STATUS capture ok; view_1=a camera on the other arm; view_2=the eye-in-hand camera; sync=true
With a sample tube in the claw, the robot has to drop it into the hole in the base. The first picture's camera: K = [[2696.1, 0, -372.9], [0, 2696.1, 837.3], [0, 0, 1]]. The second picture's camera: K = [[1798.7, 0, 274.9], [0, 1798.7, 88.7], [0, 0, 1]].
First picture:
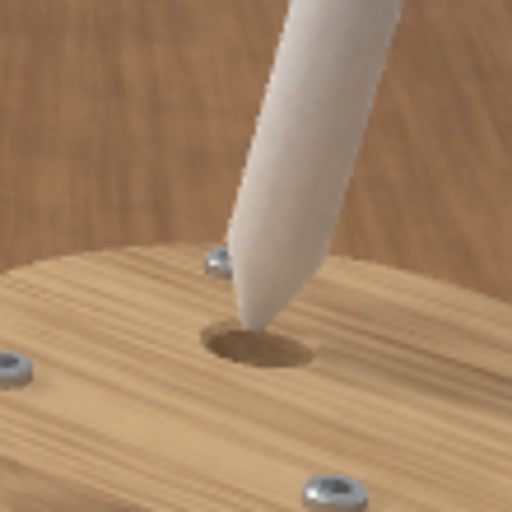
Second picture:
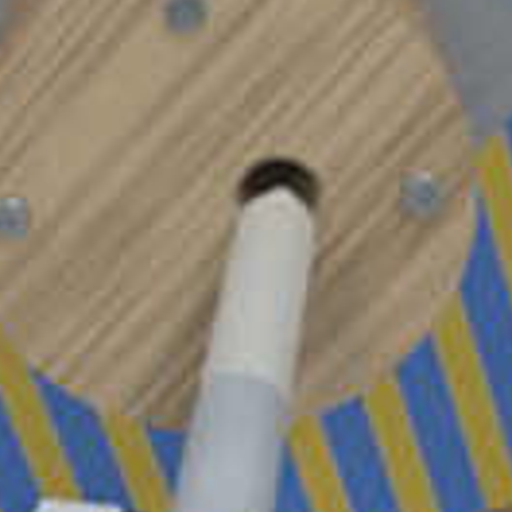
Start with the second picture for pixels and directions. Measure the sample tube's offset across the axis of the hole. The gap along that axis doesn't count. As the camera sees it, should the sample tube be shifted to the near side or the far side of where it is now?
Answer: the far side

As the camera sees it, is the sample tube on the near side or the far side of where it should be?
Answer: the near side

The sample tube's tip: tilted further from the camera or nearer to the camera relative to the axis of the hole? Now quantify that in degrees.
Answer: 4° nearer

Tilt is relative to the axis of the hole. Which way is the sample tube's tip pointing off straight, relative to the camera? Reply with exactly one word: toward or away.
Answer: toward

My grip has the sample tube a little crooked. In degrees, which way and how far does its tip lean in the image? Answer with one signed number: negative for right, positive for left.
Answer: -7°

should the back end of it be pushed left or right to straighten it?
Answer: right
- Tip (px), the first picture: (253, 325)
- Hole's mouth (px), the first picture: (261, 343)
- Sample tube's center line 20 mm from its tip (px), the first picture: (304, 149)
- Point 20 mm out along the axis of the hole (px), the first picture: (292, 156)
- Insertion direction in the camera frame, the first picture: [-0.03, 0.83, 0.56]
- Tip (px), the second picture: (282, 196)
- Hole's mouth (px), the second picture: (279, 198)
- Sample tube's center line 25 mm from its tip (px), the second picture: (264, 292)
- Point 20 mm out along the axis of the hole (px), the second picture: (283, 261)
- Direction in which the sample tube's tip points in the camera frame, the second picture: [0.09, -0.42, 0.90]
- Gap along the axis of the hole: 1.7 mm
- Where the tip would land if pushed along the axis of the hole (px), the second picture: (282, 191)
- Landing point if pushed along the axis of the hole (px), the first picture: (250, 341)
